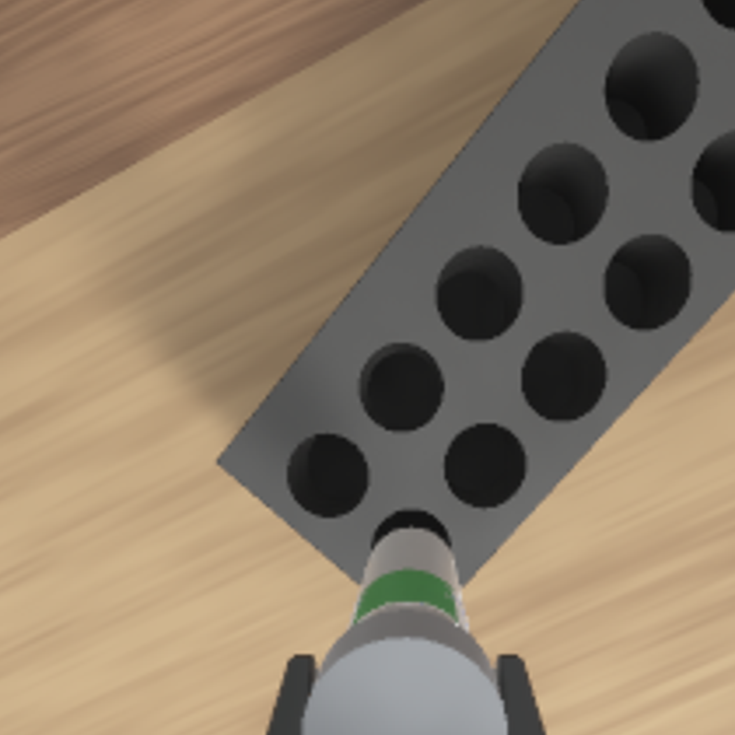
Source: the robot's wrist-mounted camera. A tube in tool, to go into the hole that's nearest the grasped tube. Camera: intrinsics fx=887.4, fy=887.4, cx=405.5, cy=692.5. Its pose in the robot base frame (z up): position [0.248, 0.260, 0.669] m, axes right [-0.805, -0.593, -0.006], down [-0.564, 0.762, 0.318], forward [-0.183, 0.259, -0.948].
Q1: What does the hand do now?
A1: It's lined up and straight, so guide it straight in.
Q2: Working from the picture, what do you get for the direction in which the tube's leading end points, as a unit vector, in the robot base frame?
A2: [-0.01, 0.00, -1.00]
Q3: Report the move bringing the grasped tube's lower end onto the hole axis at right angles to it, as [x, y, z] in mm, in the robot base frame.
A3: [0.1, 0.0, 0.0]
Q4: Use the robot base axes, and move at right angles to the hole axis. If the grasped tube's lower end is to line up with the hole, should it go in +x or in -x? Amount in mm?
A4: +x, 0.1 mm
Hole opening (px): x=411, y=549
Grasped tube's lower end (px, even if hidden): x=411, y=571
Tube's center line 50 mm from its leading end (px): x=409, y=624
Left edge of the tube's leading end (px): x=371, y=571
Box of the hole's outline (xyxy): [370, 509, 451, 589]
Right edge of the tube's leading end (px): x=450, y=571
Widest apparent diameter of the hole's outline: 81 px
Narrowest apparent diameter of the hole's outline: 80 px
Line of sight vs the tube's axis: 11°
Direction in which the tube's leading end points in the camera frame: [0.01, -0.32, 0.95]
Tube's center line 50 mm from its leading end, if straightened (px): x=411, y=624
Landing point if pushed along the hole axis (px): x=411, y=549
